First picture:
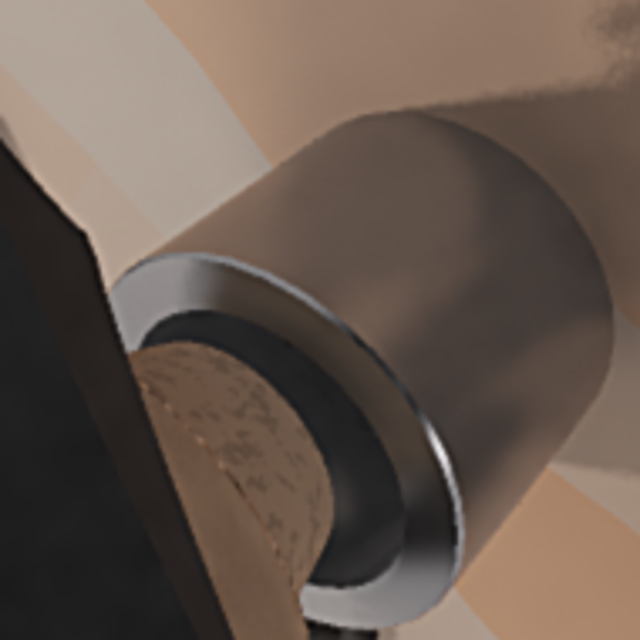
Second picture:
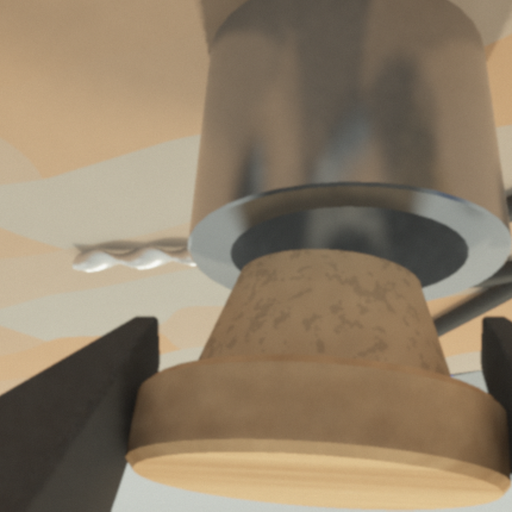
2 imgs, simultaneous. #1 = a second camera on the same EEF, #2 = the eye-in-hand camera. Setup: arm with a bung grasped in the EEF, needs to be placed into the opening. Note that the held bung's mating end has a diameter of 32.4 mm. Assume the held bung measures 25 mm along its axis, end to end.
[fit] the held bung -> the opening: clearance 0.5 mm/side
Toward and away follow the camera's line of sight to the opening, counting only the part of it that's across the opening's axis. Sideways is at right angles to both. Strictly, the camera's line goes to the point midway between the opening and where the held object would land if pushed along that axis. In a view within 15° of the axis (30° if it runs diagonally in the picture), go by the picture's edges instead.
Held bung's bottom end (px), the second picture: (329, 285)
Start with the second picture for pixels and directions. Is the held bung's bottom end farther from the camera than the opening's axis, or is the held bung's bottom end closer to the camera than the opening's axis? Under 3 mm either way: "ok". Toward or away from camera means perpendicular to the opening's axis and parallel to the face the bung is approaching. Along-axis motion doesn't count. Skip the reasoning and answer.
ok
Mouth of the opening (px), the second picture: (349, 258)
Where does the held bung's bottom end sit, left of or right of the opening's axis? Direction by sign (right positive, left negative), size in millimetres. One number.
-3
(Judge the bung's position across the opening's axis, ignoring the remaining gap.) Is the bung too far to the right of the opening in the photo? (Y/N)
N
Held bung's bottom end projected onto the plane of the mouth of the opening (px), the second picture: (330, 257)
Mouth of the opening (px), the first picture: (260, 457)
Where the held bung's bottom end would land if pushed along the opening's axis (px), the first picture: (253, 434)
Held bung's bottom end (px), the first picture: (226, 458)
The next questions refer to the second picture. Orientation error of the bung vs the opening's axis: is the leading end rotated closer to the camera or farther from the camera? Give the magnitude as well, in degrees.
0 deg
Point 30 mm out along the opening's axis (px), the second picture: (352, 500)
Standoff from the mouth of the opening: 4 mm
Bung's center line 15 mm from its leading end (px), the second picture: (322, 400)
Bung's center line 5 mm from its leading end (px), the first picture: (191, 485)
